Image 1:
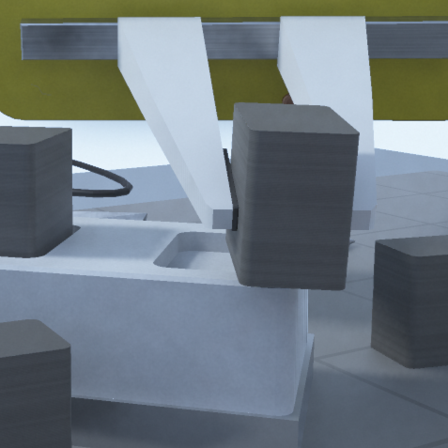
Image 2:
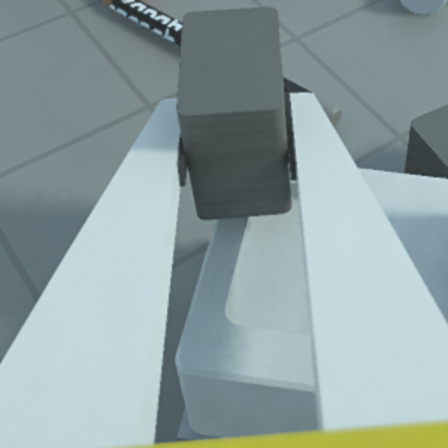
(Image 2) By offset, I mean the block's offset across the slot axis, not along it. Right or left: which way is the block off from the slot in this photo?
It's off to the left.

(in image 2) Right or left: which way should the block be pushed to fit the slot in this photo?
It should be pushed to the right.

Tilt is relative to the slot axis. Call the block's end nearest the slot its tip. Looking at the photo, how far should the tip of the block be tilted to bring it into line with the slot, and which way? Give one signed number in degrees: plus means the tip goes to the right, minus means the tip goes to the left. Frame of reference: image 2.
-2°

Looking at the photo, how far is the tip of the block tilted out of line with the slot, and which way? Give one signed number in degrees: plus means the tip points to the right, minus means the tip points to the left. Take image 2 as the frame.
2°

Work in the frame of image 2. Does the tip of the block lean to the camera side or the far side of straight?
It leans to the camera side, by 4°.

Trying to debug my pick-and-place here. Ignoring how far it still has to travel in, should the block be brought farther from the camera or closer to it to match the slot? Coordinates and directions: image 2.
Closer

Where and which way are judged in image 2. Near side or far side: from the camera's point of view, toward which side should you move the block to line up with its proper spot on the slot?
Near side

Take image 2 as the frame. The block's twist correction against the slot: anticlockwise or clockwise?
The twist correction is clockwise.

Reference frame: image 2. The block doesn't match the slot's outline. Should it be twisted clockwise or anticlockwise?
clockwise

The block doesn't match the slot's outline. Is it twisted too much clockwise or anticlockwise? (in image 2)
anticlockwise
